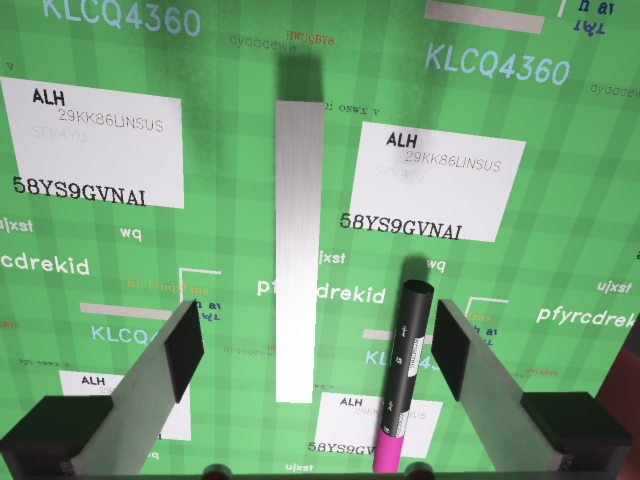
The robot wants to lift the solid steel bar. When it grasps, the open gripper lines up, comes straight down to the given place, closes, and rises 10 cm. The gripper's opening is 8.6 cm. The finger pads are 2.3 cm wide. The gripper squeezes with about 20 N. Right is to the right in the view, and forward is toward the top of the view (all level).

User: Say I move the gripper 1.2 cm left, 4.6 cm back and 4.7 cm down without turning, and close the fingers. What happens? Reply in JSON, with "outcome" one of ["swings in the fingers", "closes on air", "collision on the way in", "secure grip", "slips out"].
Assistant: {"outcome": "secure grip"}
